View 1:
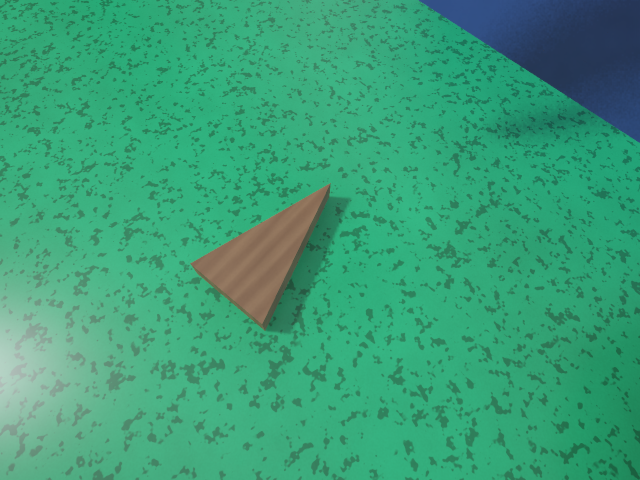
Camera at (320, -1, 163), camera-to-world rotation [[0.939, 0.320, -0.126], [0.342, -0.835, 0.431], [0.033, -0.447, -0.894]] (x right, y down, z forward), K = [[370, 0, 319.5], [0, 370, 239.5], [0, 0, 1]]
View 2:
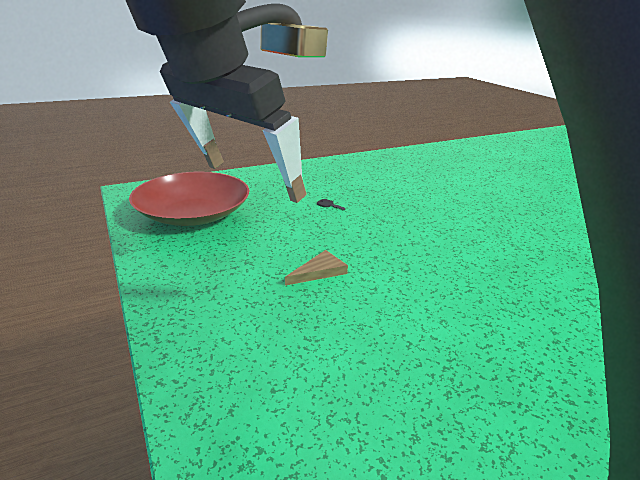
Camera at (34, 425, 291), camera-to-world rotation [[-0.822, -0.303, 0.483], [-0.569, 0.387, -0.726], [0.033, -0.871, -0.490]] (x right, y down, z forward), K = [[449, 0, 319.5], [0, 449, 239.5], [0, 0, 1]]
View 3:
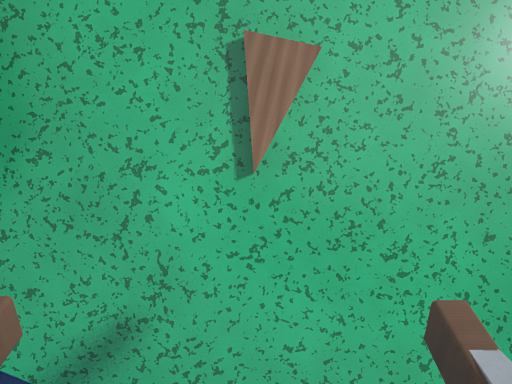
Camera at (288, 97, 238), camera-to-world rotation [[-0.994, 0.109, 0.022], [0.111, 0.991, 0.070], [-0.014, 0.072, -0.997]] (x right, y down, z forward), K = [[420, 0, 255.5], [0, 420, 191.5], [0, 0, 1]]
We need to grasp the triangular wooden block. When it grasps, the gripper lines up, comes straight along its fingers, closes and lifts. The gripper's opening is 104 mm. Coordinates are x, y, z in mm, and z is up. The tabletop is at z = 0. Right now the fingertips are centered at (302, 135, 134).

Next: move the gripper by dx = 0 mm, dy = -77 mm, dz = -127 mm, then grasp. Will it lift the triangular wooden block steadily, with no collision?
Yes.
